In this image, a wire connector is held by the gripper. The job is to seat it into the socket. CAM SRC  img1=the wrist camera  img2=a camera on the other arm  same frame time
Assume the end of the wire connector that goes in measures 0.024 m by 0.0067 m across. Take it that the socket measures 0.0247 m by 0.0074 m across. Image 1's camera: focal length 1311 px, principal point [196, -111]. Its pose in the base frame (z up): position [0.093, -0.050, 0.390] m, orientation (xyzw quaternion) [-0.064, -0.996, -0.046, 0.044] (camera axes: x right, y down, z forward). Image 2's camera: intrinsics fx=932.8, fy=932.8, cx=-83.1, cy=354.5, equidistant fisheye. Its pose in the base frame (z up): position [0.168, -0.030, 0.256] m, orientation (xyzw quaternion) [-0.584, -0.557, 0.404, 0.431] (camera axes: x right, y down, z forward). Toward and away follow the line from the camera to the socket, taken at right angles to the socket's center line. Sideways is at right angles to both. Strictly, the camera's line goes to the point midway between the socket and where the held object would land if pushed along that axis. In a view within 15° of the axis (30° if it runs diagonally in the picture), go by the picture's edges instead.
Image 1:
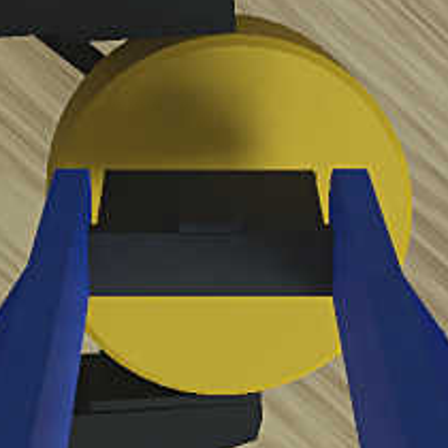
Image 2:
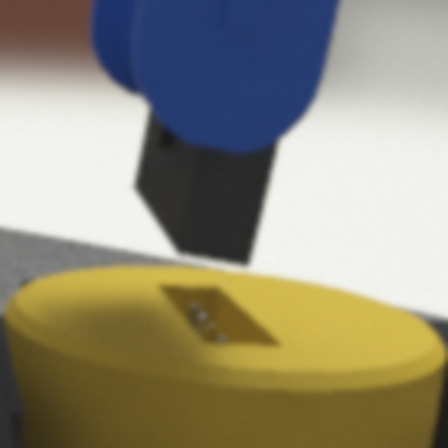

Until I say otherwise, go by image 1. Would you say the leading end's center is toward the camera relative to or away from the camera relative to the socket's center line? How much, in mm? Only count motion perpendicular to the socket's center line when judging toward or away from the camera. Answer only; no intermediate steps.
Toward, 4.6 mm

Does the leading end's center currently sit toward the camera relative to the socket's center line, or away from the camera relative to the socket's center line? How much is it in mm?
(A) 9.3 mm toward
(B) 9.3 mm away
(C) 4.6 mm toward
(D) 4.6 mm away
C

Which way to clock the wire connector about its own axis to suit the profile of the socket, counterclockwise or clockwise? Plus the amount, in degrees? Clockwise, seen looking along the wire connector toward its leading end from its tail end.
Clockwise, 1°

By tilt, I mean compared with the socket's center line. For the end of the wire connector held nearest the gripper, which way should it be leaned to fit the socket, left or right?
right

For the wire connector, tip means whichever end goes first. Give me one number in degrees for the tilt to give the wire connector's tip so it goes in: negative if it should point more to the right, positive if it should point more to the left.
+9°

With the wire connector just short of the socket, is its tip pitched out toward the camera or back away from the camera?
Out toward the camera

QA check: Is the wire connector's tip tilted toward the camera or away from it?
The tip is tilted 5° toward the camera.
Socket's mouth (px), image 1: [217, 204]
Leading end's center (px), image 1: [209, 195]
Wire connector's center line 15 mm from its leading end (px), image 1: [210, 259]
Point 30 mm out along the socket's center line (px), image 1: [256, 301]
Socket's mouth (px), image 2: [213, 311]
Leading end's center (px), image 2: [184, 225]
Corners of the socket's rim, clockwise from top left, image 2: [155, 284], [219, 286], [284, 346], [204, 343]
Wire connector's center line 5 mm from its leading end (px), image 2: [195, 174]
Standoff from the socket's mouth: 8.8 mm
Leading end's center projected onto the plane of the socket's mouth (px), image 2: [177, 315]
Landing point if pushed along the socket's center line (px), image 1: [200, 172]
